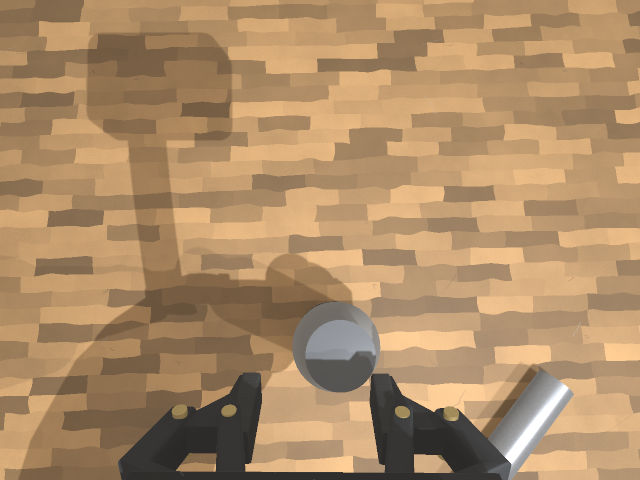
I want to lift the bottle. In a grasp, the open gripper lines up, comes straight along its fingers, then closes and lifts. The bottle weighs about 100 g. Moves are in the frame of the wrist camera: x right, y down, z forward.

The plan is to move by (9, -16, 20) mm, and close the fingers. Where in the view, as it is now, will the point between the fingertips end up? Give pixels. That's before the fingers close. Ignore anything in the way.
(337, 331)

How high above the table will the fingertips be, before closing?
115 mm

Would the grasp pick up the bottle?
Yes

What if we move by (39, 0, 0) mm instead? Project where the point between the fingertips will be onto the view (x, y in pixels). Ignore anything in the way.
(425, 387)

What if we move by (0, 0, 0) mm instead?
(316, 387)

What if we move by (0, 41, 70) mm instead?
(317, 417)
